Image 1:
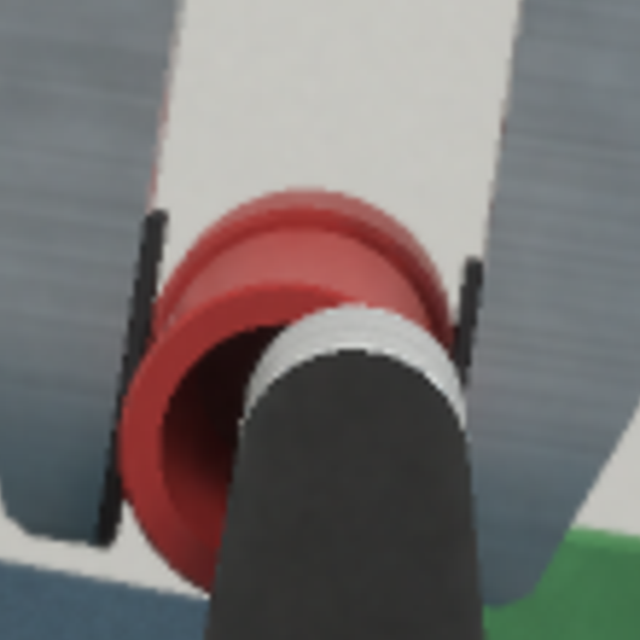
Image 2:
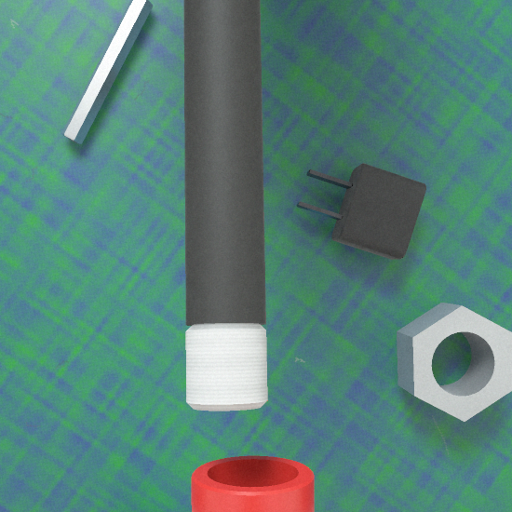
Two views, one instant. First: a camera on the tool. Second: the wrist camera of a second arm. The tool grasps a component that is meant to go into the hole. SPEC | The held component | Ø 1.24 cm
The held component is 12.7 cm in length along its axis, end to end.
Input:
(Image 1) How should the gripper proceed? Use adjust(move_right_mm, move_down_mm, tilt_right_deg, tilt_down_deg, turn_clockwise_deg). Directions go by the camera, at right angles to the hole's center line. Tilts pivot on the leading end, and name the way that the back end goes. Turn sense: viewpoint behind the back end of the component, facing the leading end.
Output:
adjust(-4.5, 3.5, 0, -6, 0)
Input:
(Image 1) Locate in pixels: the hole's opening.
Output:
(281, 447)
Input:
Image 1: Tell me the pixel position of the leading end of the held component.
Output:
(355, 411)
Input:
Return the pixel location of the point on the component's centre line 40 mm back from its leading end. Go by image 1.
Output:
(346, 608)
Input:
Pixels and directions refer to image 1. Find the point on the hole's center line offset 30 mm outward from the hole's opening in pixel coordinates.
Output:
(264, 525)
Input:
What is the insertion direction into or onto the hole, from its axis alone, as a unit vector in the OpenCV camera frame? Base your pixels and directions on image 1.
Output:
[0.00, 0.07, 1.00]
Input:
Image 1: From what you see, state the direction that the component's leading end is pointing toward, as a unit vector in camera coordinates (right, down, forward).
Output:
[0.00, -0.03, 1.00]
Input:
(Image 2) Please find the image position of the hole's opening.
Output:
(252, 472)
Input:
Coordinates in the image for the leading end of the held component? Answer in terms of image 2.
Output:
(227, 407)
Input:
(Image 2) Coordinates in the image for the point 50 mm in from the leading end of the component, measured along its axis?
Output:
(223, 92)
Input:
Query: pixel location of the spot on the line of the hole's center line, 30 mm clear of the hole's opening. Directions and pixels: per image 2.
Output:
(252, 284)
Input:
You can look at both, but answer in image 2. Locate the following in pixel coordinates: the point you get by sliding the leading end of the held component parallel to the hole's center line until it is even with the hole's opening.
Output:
(227, 480)
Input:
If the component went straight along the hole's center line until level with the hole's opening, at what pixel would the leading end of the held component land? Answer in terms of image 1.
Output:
(357, 388)
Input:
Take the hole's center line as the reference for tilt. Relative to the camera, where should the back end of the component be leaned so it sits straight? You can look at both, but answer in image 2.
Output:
Toward the camera
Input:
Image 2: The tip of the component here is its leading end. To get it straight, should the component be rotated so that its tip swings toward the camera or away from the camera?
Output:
Away from the camera
